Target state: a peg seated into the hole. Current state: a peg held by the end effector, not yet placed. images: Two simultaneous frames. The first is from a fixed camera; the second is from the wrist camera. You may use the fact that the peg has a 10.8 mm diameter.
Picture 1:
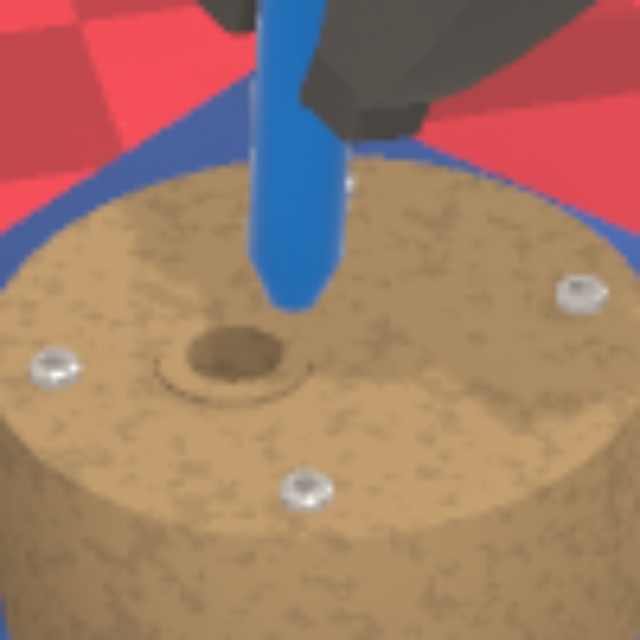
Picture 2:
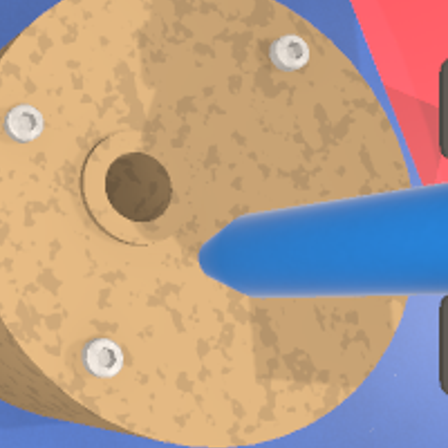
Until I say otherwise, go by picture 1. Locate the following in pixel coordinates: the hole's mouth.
(234, 354)
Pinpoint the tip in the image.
(292, 298)
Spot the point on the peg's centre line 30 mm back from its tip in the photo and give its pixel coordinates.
(305, 66)
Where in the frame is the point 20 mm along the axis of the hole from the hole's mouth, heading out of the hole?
(229, 208)
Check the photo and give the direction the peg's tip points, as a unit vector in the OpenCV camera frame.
[0.01, 0.79, 0.61]
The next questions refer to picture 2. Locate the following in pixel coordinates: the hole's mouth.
(138, 186)
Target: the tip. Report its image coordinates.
(216, 259)
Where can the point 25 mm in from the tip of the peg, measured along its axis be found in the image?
(414, 241)
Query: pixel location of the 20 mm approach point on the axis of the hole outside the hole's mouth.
(237, 156)
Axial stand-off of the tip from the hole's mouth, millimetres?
15.1 mm
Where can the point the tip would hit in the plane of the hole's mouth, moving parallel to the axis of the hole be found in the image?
(143, 269)
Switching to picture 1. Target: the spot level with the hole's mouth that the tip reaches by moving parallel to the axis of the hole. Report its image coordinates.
(295, 408)
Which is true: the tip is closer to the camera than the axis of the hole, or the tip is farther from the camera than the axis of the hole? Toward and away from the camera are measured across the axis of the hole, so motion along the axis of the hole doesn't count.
Closer
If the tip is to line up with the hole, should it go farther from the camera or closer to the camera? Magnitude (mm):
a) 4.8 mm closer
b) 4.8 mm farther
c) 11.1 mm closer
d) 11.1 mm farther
d
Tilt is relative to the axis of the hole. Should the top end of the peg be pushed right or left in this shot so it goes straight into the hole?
Left.
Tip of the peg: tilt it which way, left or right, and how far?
4° to the right
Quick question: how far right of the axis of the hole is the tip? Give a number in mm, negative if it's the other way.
+6.8
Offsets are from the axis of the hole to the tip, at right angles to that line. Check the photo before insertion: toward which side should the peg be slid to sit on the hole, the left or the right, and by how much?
The left, 6.8 mm
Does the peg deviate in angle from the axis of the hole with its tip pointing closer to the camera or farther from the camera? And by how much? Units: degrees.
0°
